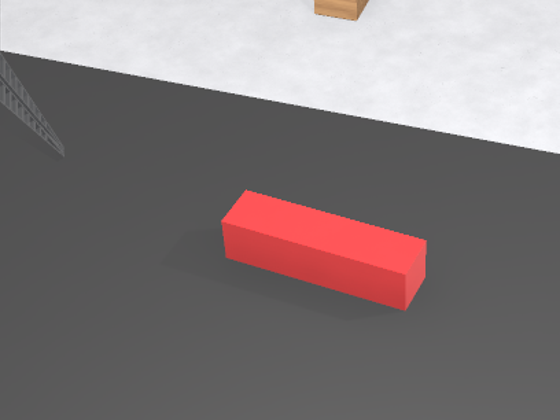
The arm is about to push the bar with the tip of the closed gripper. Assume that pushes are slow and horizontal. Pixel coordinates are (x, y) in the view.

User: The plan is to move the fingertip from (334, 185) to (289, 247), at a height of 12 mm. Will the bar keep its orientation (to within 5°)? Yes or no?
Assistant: No
